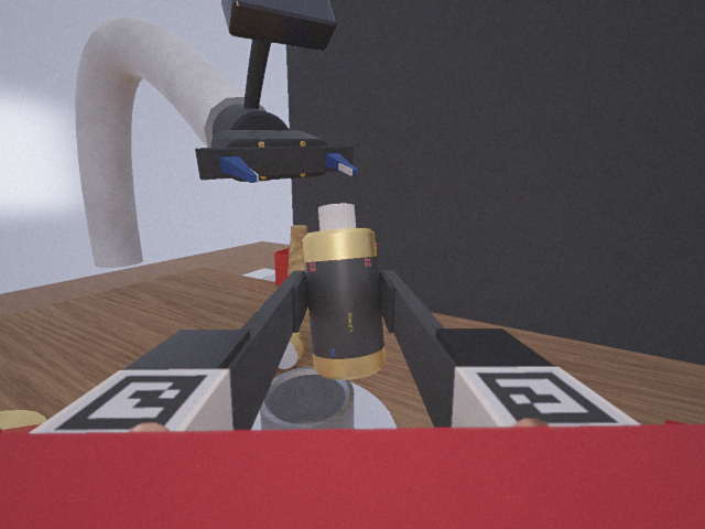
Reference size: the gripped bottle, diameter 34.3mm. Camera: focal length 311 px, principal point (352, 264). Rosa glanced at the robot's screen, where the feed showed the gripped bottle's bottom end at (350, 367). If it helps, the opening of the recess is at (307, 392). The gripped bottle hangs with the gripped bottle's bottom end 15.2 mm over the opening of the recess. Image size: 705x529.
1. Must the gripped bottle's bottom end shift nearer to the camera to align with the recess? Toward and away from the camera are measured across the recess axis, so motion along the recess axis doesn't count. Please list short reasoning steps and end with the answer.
Leading end at (350, 367), recess at (307, 392)
Gap along the axis ≈ 15.2 mm
Pushed straight in, it lands at (350, 395)
Its miss has a component of 4.0 px nearer to the camera
Scale that way ≈ 1.31 px/mm
Offset = 4.0 / 1.31 = 3.1 mm
Final answer: no
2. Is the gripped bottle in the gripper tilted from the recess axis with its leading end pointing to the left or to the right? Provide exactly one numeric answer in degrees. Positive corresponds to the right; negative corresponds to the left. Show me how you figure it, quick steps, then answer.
Leading end at (350, 367)
50 mm back along its center line: (341, 263)
If it were straight, that would be at (351, 266)
The difference has a component of 8.3 px to the left
At about 2.18 px/mm, that's 8.3 / 2.18 = 3.8 mm
Its upper end leans asin(3.8 / 50) = 4° that way, so its leading end points to the right
Final answer: 4
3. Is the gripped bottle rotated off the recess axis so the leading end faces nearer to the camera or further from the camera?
nearer
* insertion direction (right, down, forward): [-0.01, 0.97, 0.24]
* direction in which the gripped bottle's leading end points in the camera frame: [0.09, 1.00, 0.01]
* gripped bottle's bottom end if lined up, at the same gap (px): (306, 365)
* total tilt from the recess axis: 14°
